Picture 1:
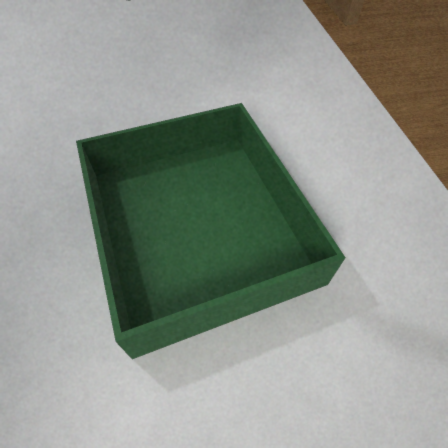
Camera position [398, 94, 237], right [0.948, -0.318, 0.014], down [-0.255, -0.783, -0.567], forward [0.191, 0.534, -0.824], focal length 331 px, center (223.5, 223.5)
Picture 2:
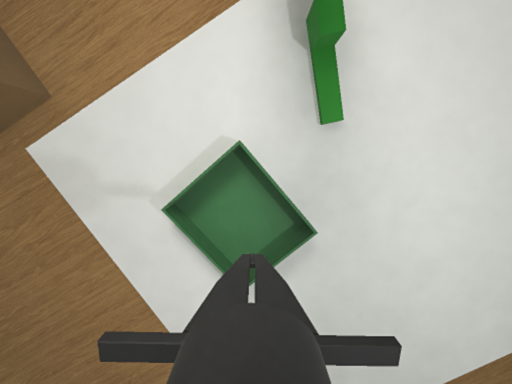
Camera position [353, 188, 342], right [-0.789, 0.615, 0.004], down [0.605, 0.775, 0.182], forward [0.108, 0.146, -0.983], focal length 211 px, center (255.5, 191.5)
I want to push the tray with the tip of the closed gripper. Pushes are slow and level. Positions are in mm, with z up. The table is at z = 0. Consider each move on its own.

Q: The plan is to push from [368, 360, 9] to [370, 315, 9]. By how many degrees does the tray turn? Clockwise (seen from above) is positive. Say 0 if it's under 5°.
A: -9

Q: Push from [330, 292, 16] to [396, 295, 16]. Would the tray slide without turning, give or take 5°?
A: No.

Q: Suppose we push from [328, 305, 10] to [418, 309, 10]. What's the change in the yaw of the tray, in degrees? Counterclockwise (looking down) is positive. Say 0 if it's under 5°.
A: -26

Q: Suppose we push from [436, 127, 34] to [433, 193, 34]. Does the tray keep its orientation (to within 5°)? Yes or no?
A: Yes

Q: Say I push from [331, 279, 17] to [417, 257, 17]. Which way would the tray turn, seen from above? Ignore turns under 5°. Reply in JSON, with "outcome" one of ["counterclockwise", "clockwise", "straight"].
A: {"outcome": "straight"}

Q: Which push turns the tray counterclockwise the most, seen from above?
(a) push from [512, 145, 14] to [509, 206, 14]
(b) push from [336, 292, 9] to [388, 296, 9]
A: (a)
